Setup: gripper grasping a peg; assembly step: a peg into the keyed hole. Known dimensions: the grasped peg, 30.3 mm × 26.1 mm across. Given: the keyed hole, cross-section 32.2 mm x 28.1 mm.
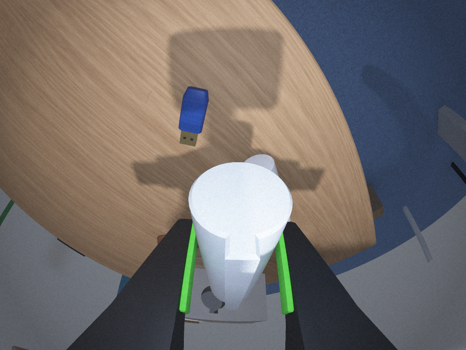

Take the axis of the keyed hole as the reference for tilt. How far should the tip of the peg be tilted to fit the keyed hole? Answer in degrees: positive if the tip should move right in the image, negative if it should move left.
-10.0°
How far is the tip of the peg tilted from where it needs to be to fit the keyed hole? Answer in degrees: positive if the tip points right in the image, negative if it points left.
+10.0°
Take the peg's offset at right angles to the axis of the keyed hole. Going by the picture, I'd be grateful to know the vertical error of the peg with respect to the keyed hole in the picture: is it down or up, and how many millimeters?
Down, 6.3 mm
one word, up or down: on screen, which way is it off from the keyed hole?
down
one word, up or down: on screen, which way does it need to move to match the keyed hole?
up
